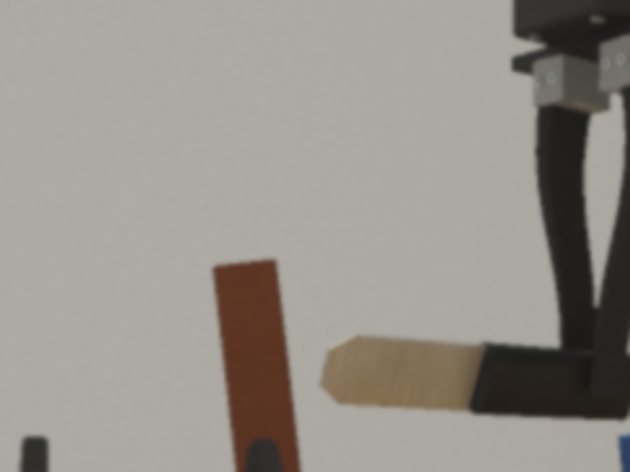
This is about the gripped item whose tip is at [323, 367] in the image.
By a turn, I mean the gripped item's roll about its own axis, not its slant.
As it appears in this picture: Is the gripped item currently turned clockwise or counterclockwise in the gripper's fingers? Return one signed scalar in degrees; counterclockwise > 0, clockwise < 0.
-18
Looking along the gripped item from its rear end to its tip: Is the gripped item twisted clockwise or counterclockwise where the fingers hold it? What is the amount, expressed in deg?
Counterclockwise, 18°
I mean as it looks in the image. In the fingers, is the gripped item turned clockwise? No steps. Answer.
Yes
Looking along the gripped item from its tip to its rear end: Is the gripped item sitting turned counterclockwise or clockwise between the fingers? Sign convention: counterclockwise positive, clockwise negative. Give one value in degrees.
-18
